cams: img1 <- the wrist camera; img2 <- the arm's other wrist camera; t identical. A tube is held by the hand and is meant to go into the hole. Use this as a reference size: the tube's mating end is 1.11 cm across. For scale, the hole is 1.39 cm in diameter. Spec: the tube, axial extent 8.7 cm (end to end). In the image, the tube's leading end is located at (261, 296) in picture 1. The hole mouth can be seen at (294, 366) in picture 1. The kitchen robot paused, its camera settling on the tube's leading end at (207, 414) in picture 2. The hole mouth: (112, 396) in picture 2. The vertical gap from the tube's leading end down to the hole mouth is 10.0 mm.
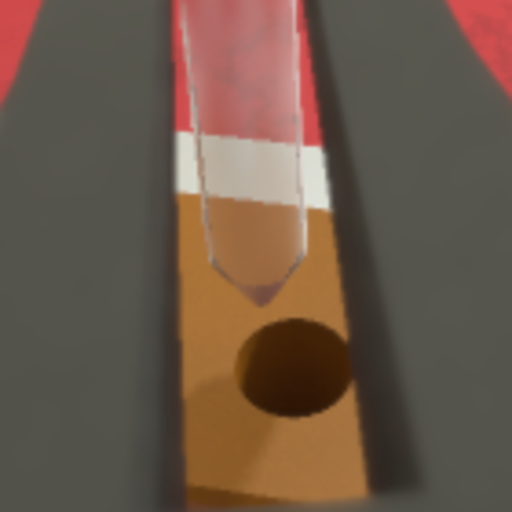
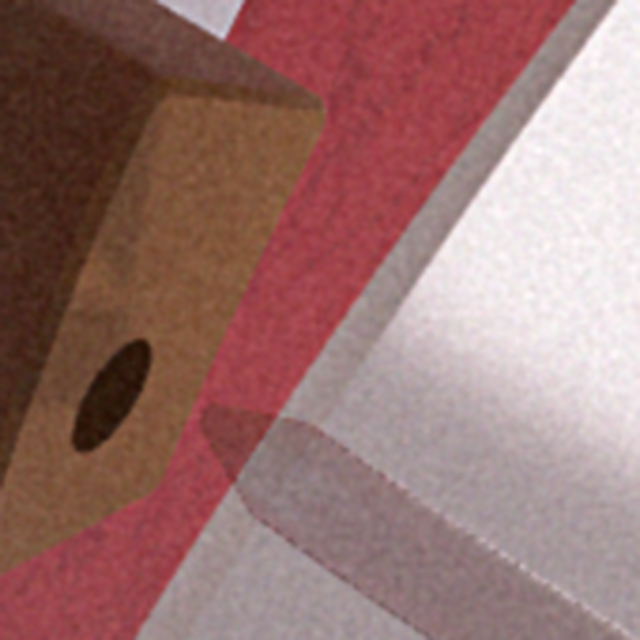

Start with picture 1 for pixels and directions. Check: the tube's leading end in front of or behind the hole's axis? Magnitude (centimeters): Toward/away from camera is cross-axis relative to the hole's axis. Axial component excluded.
behind, 0.22 cm
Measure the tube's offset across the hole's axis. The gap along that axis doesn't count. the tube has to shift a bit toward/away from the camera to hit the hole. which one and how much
toward, 2.2 mm
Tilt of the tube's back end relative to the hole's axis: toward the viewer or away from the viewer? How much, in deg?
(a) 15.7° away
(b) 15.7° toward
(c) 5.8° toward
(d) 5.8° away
c
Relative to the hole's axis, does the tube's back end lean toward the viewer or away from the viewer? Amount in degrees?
toward, 5.8°
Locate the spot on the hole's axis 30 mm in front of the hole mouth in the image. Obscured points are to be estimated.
(283, 183)
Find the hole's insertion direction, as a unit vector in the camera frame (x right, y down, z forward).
[0.04, 0.83, 0.56]
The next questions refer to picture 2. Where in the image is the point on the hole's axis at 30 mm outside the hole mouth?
(352, 552)
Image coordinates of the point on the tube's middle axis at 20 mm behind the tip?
(362, 526)
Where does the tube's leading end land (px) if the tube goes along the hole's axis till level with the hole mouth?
(131, 363)
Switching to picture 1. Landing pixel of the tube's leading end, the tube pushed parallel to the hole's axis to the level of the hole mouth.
(265, 353)
